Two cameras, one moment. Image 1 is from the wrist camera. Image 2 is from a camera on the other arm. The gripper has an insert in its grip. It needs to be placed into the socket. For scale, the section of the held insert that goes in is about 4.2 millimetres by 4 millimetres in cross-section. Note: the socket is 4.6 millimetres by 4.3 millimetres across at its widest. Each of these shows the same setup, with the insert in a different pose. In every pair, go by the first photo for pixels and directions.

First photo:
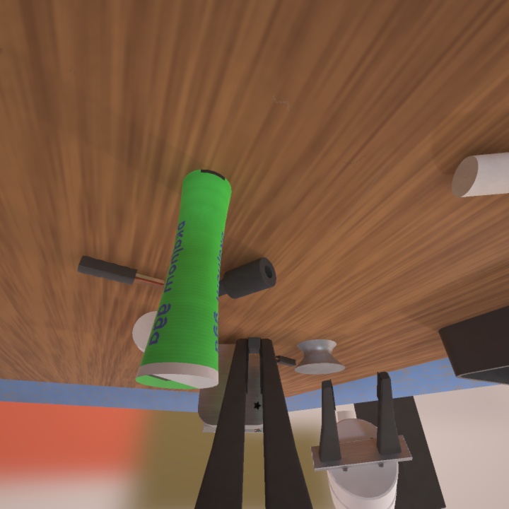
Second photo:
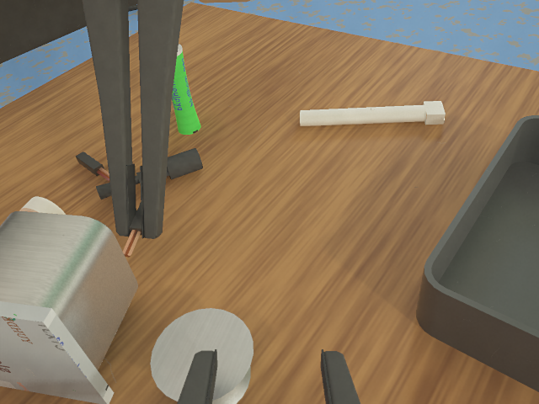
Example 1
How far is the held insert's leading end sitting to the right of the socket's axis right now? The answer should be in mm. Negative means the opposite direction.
-1.8

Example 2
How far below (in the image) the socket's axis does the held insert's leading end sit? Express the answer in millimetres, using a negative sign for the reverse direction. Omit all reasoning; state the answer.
-28.7
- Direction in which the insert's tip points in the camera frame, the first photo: [0.00, 0.46, 0.89]

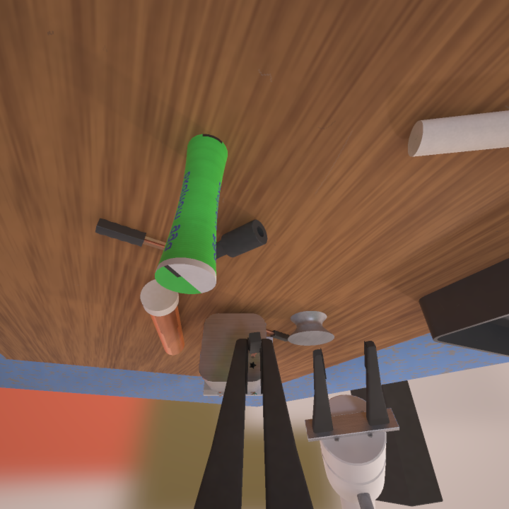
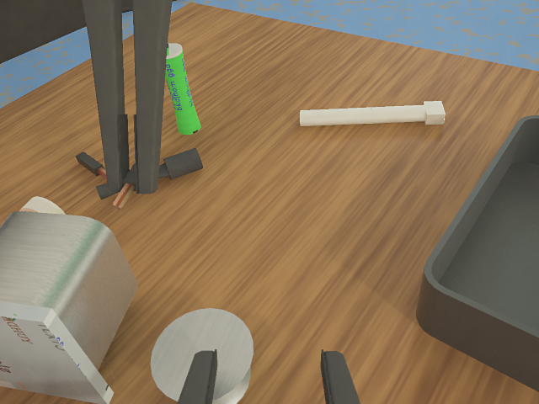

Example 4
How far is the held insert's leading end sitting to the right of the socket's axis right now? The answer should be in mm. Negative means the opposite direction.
0.6

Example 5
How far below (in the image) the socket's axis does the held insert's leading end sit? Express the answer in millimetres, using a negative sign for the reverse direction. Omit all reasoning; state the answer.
-2.5
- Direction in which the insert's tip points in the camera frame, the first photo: [-0.03, 0.56, 0.83]

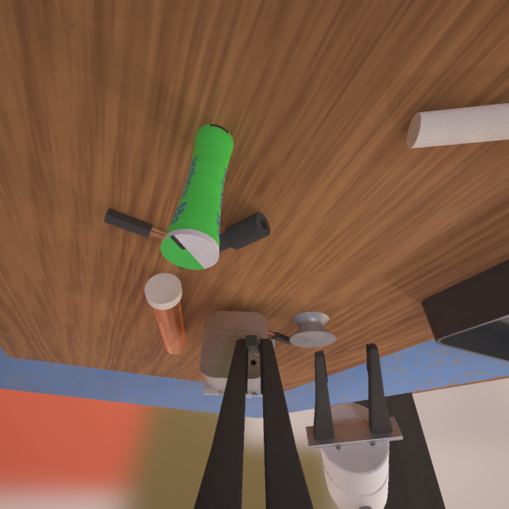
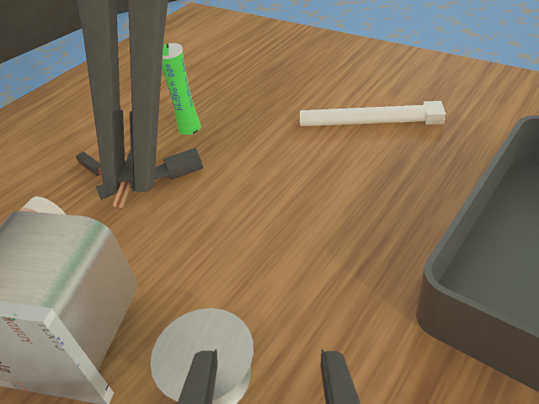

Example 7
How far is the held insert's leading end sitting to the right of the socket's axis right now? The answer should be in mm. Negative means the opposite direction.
2.0

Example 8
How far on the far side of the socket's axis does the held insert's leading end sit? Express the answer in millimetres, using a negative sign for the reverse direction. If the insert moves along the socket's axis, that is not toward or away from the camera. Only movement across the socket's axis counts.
1.4
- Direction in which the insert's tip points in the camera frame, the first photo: [0.09, 0.50, 0.86]
